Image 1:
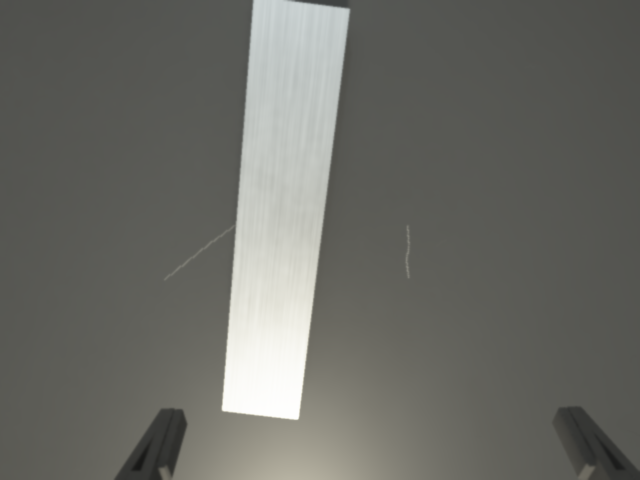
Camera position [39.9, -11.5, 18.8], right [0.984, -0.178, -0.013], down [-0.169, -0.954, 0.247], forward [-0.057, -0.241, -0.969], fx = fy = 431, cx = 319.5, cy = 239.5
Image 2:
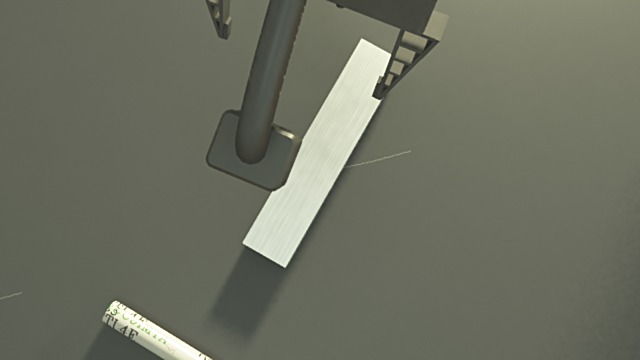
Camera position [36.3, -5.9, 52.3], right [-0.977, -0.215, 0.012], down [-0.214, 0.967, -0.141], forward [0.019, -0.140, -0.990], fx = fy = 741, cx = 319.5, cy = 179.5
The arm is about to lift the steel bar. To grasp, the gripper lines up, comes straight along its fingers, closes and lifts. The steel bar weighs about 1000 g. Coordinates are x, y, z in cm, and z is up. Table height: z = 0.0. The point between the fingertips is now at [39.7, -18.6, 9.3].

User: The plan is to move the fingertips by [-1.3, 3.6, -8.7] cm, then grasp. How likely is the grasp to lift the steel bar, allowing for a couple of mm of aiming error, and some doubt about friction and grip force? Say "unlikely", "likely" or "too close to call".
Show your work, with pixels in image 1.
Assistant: Open fingertips: [198, 219] and [414, 217]
Their height above the table: 0.6 cm
Way in: clear.
The fingers overlap it by 2.0 cm from their tips.
Width at the pads: 3.3 cm
Once gripped, the pads press on it about 5° from head-on.
Weight: about 1000 g
Center of mass: [281, 226]
The pads can hold that.
Answer: likely

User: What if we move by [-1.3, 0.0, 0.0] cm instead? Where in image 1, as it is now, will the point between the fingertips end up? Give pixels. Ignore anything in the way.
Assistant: [317, 422]

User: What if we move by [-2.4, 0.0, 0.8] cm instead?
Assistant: [273, 450]

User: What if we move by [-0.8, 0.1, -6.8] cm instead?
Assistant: [333, 309]

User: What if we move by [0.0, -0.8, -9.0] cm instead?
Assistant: [352, 304]

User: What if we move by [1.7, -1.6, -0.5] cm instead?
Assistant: [437, 444]

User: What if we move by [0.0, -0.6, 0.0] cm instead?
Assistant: [372, 436]
